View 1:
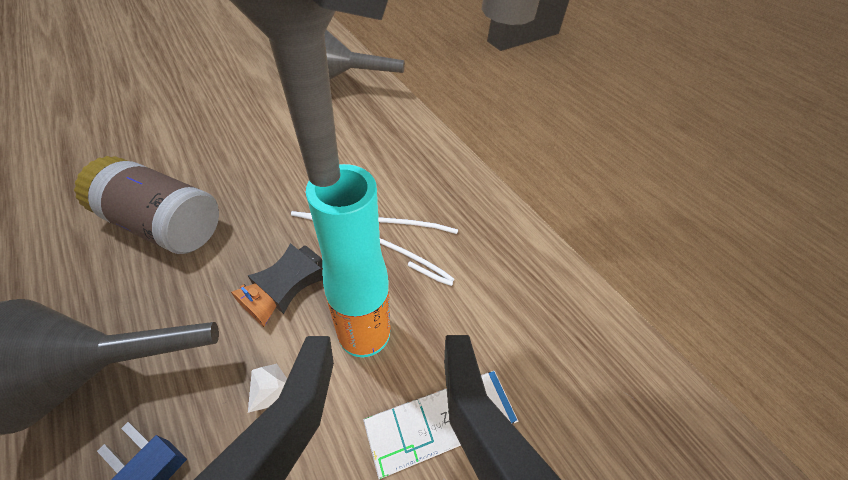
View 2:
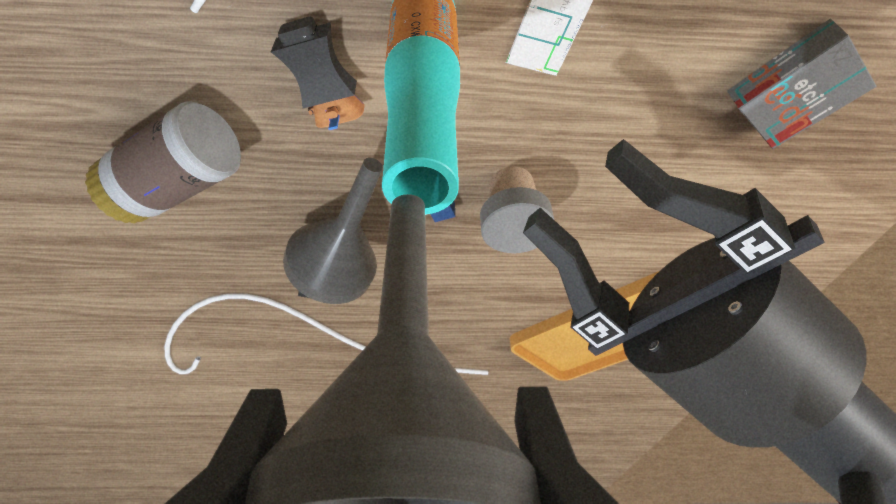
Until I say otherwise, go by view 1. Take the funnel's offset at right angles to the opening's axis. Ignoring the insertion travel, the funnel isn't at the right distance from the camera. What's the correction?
Bring it closer to the camera.
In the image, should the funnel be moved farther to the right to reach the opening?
Yes
